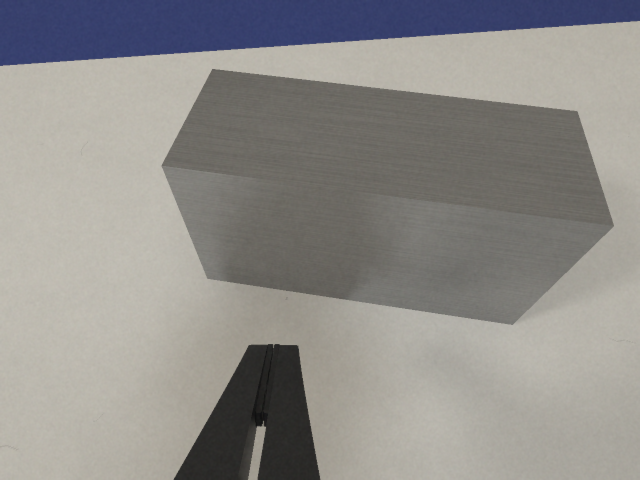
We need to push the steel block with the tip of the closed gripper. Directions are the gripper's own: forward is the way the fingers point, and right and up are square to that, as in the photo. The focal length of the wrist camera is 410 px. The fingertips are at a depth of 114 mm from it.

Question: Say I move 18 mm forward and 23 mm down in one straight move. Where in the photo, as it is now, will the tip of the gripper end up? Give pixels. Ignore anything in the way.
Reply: (279, 380)

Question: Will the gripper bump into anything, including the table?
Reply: No.

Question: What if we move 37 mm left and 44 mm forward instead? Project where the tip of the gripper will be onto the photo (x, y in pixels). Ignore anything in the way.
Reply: (187, 285)

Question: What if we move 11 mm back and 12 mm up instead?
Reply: (269, 332)

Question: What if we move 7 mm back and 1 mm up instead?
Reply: (271, 362)

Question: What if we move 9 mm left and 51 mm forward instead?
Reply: (263, 279)
